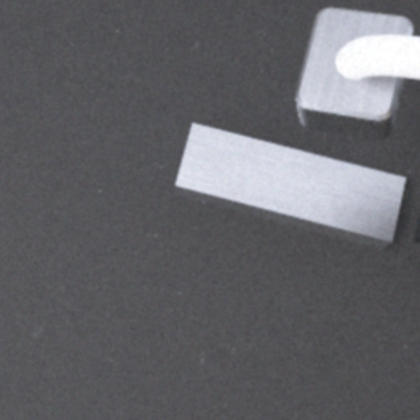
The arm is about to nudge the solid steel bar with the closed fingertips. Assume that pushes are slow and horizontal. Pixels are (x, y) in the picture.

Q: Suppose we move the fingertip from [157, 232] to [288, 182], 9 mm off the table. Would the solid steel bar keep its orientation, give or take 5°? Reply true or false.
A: false
